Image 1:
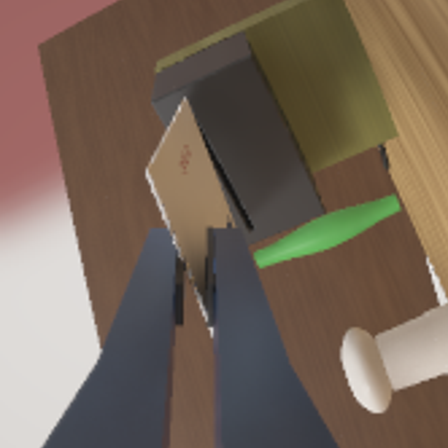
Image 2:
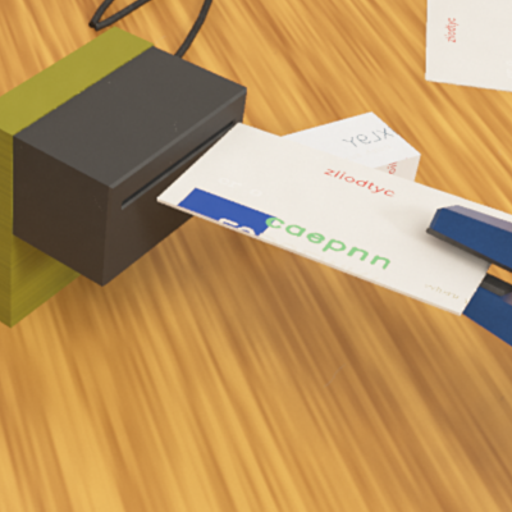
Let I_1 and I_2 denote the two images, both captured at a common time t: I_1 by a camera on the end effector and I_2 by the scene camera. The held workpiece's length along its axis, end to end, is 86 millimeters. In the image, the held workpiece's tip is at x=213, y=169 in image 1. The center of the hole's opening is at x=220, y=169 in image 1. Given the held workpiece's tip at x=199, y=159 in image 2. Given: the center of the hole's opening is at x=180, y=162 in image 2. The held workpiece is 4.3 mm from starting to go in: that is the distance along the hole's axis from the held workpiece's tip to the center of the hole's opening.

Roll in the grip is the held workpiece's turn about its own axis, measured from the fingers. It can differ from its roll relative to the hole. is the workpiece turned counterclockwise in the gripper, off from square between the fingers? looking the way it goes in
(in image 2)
yes
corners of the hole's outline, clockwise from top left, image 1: x=182, y=106, x=187, y=104, x=254, y=228, x=249, y=230
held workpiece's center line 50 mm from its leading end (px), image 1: x=203, y=222
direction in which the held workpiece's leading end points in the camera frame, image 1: [0.16, -0.39, 0.91]
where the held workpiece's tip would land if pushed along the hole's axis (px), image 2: x=187, y=153
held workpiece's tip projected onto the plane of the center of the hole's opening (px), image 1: x=212, y=164
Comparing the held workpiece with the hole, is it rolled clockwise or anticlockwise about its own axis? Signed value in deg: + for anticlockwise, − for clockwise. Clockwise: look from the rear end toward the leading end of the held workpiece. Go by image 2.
-6.0
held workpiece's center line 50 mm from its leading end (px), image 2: x=361, y=217
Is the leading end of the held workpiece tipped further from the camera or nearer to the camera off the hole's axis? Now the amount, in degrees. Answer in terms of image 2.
nearer, 6.6°
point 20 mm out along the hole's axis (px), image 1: x=222, y=195
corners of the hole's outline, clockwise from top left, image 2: x=124, y=201, x=234, y=120, x=233, y=126, x=123, y=207
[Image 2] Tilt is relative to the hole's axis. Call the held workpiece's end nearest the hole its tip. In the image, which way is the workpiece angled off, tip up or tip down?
Tip down
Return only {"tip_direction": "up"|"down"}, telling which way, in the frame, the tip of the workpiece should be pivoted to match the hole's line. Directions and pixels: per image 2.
{"tip_direction": "up"}
